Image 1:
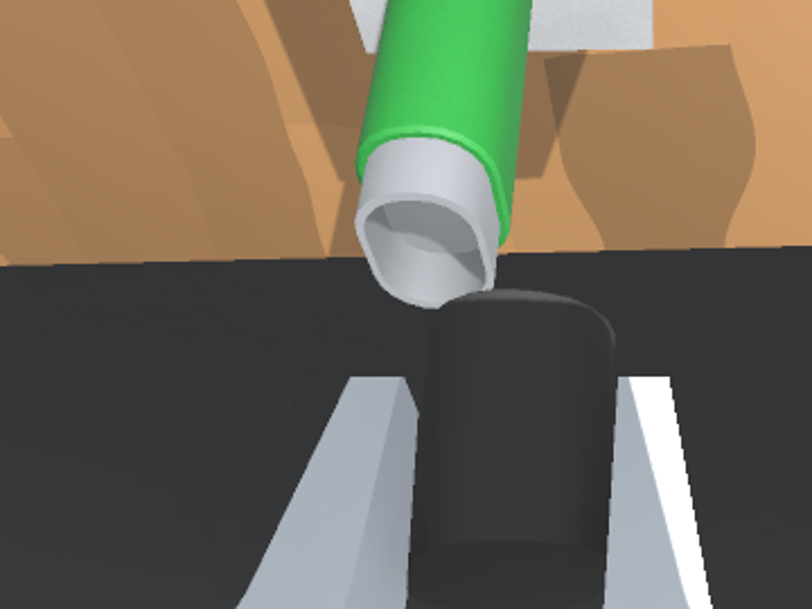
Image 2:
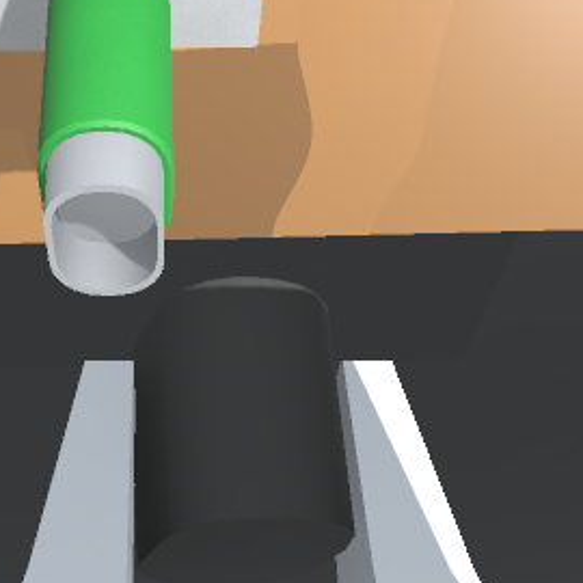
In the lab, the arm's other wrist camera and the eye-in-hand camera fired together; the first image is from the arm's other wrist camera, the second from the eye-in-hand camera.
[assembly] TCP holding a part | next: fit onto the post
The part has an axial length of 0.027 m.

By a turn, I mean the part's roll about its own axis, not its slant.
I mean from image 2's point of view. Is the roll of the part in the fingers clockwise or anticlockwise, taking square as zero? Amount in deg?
clockwise, 17 deg

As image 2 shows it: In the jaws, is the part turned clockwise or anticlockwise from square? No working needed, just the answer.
clockwise

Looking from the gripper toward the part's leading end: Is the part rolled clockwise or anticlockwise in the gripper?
clockwise

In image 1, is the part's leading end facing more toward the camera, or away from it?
away

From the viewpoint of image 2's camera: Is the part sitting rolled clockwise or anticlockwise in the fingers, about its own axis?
clockwise

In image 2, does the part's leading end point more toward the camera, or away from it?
away
